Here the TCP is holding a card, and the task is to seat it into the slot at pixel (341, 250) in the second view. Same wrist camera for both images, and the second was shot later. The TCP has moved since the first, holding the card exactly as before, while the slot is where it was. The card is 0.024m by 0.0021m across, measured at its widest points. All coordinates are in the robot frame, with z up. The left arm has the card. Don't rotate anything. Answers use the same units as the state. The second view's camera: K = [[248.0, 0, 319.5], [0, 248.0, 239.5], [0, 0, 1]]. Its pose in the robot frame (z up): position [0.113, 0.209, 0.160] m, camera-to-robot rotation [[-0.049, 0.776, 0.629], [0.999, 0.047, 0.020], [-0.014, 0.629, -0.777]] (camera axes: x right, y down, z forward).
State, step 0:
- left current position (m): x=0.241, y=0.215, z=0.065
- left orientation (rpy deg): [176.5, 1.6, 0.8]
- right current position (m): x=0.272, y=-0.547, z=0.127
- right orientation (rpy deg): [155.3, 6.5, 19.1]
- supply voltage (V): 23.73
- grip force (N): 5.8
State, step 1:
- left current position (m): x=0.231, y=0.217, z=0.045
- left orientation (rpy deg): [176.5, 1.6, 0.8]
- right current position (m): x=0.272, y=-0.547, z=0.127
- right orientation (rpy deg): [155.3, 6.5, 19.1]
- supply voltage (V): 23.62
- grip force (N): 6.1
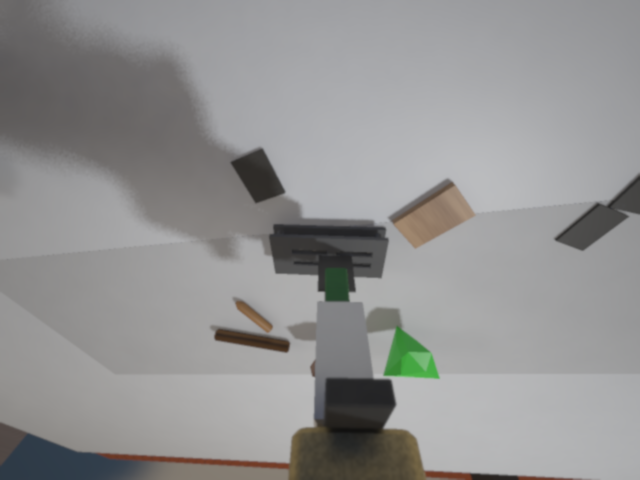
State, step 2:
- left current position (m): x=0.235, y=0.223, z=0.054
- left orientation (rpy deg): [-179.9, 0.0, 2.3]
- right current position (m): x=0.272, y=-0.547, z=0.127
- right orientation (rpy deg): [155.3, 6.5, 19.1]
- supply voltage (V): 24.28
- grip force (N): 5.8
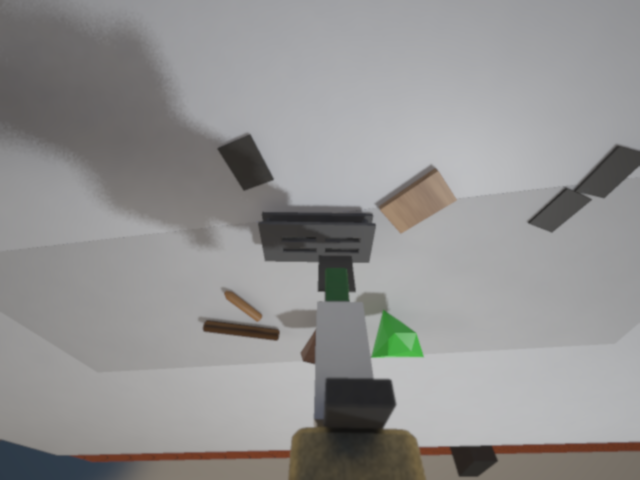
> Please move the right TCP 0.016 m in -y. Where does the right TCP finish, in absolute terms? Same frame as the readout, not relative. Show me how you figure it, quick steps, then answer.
Now at x=0.272, y=-0.547, z=0.127
Move by x=0.000, y=-0.016, z=0.000
x: 0.272 + 0.000 = 0.272
y: -0.547 - 0.016 = -0.563
z: 0.127 + 0.000 = 0.127
So: x=0.272, y=-0.563, z=0.127

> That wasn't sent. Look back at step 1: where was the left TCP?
x=0.231, y=0.217, z=0.045
